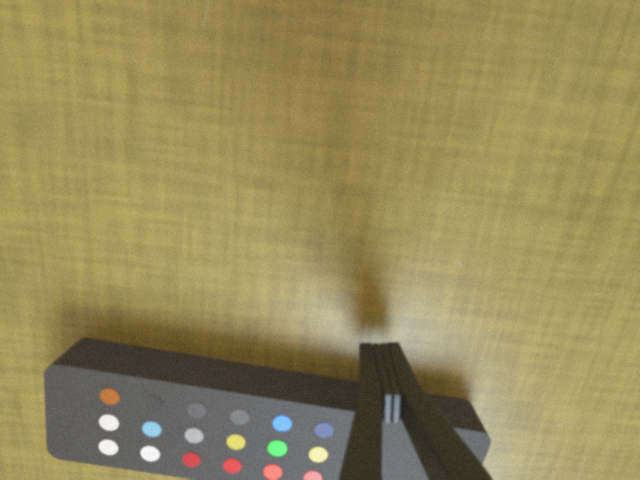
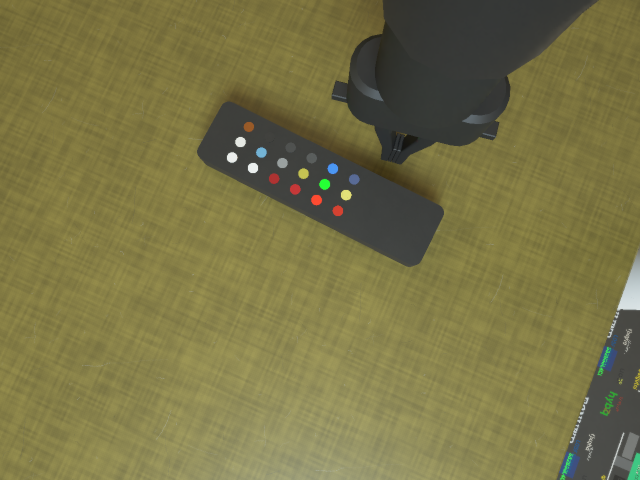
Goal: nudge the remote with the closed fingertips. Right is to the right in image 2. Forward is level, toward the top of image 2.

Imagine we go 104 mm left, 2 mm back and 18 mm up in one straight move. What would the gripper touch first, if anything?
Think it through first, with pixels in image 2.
Path of the gripper's tip: [393, 154] to [237, 149]
Height above the table: 9 mm to 27 mm
After 28 mm, a finger hits the remote at [340, 156].
Answer: The remote
